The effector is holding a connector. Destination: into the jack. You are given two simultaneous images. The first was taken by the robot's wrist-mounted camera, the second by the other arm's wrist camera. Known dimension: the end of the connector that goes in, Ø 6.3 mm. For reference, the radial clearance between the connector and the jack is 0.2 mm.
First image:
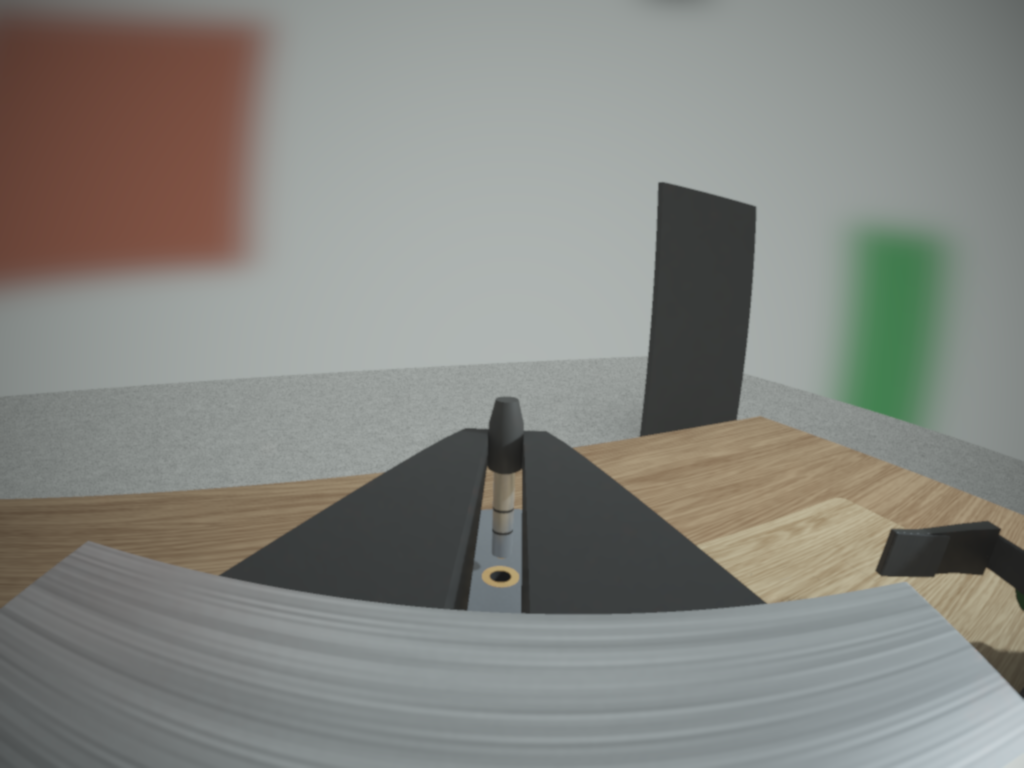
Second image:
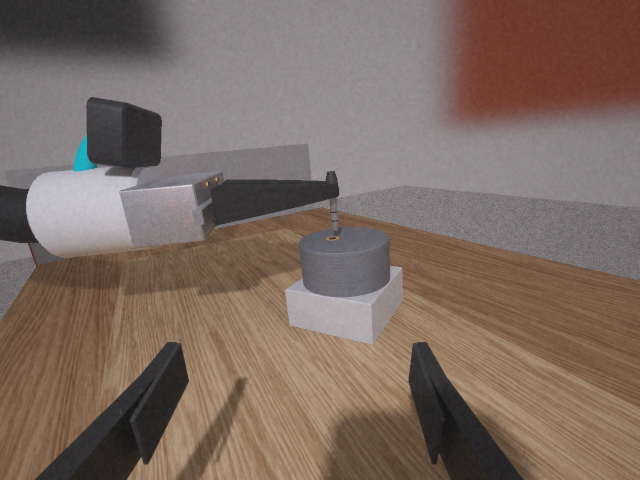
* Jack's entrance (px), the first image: [500, 576]
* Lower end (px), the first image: [501, 555]
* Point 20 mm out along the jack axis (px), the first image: [502, 521]
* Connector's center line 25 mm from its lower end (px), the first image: [504, 482]
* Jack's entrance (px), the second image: [332, 238]
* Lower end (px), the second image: [335, 231]
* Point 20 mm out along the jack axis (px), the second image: [330, 215]
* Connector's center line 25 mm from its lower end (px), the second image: [333, 202]
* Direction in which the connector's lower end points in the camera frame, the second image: [0.08, 0.95, 0.29]
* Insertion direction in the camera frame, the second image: [0.08, 0.95, 0.29]
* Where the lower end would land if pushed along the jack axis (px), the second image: [336, 238]
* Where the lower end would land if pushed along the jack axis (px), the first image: [501, 571]

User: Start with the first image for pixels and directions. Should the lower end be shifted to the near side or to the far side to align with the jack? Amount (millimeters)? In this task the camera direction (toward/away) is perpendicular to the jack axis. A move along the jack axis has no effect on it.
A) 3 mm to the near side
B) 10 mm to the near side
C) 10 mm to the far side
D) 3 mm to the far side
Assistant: A

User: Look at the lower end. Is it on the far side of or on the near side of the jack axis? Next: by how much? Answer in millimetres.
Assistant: Far side, 3 mm

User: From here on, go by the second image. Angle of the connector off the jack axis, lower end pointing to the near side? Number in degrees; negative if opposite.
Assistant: 0
